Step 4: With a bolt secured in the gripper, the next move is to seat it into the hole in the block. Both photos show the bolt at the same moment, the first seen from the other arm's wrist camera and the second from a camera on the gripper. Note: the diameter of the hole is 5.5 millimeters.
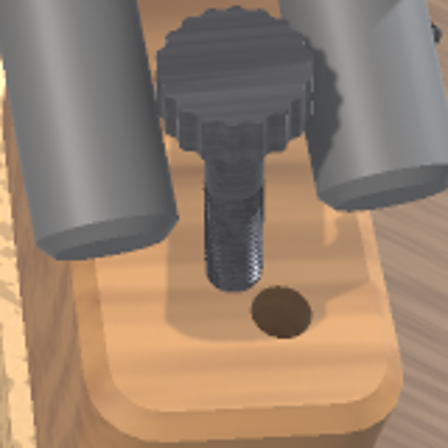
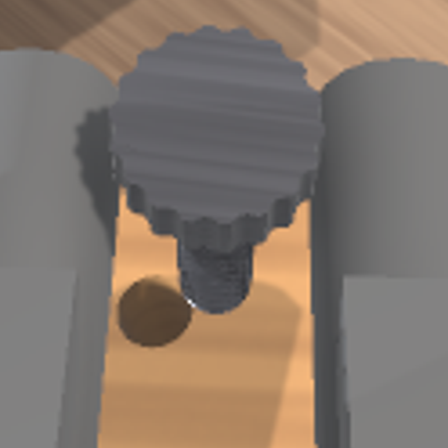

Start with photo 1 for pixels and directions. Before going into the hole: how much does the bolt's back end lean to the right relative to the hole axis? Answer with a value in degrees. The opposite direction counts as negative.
-10

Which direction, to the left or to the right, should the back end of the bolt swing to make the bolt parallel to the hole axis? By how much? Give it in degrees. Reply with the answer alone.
Right, 10°

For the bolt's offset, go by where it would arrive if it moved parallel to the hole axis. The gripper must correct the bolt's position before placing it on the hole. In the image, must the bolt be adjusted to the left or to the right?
To the right

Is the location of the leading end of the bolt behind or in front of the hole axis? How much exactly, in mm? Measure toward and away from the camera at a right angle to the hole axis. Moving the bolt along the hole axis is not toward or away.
In front, 2 mm

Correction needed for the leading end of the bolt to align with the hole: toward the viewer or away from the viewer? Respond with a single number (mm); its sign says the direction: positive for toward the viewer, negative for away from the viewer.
-2
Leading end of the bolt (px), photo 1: (234, 271)
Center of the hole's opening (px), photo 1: (281, 312)
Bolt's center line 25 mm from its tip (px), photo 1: (234, 78)
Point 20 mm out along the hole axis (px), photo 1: (325, 184)
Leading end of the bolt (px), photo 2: (215, 280)
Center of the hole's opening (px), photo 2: (154, 311)
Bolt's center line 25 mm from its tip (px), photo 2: (216, 132)
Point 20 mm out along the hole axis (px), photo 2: (102, 182)
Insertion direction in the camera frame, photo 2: [0.14, 0.57, 0.81]
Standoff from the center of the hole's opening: 7 mm
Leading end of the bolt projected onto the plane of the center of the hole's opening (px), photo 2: (228, 319)
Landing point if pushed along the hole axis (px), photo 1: (222, 311)

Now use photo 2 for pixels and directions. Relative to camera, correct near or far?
Far

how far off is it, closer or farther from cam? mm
closer, 3 mm
